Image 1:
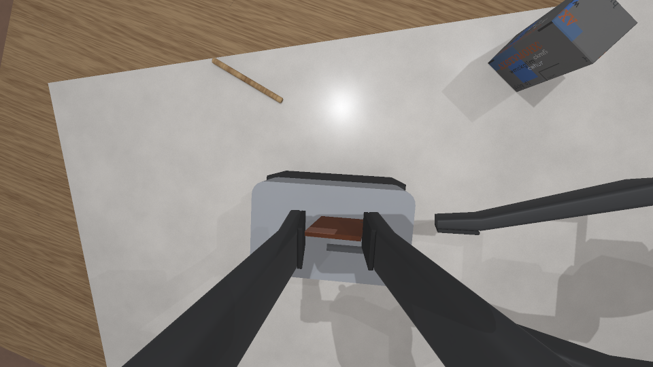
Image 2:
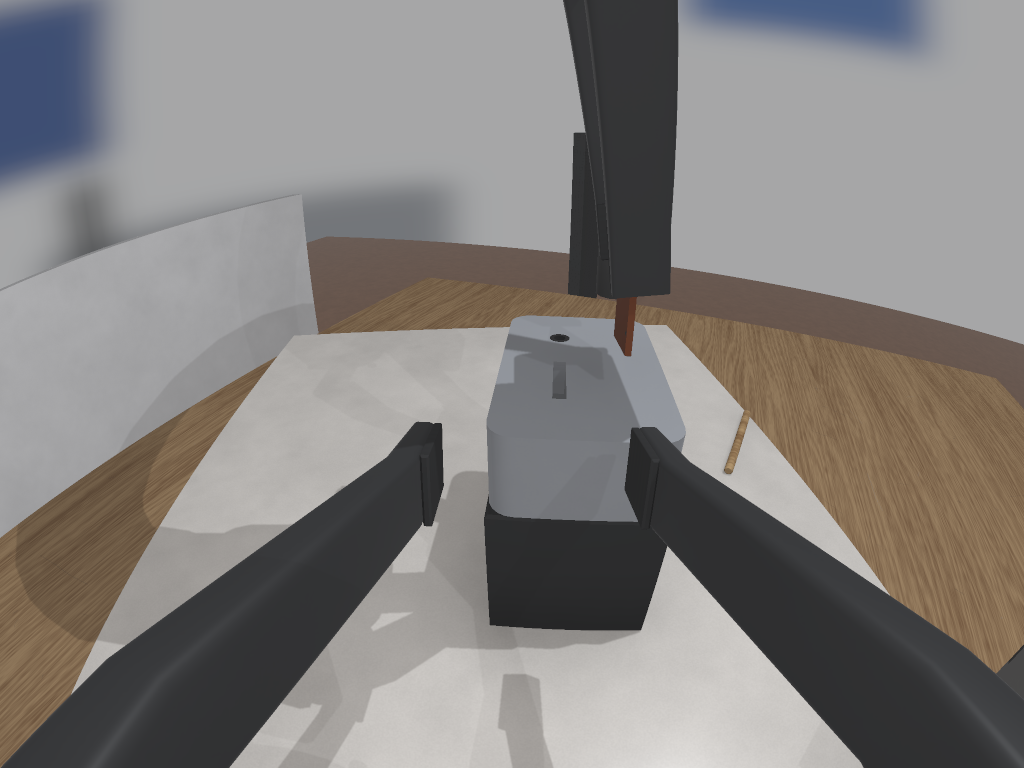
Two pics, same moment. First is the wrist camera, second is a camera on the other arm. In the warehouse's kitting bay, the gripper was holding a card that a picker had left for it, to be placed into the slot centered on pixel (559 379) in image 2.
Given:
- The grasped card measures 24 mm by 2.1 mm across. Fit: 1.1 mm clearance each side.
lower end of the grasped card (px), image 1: (343, 219)
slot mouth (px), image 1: (349, 249)
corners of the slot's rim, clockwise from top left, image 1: (326, 243), (372, 247), (371, 254), (326, 250)
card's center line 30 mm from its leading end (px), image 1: (332, 235)
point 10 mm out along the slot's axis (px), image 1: (349, 255)
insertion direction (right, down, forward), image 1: [0.09, -0.11, 0.99]
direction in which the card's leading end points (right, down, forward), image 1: [0.22, -0.09, 0.97]
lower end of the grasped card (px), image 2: (621, 345)
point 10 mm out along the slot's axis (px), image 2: (560, 351)
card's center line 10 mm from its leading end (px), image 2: (624, 315)
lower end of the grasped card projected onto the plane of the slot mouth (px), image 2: (618, 375)
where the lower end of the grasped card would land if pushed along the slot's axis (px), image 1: (343, 214)
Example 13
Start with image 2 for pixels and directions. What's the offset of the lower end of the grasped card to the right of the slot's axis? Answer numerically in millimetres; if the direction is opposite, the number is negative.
20
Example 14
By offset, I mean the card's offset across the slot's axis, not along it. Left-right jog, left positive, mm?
20 mm
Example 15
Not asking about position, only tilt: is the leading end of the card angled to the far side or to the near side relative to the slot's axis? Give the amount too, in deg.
near side, 8 degrees
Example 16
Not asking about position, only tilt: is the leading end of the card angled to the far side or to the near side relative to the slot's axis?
near side
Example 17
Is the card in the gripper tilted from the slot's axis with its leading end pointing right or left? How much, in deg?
0 degrees
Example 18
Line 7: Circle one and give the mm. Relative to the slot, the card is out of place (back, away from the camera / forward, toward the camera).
Back, away from the camera, 6 mm
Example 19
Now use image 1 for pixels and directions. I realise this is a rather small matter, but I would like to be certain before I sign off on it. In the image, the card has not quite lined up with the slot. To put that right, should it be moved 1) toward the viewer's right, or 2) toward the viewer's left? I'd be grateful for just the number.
1
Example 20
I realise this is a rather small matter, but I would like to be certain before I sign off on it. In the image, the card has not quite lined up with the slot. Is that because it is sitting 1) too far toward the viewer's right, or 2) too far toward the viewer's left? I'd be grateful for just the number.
2
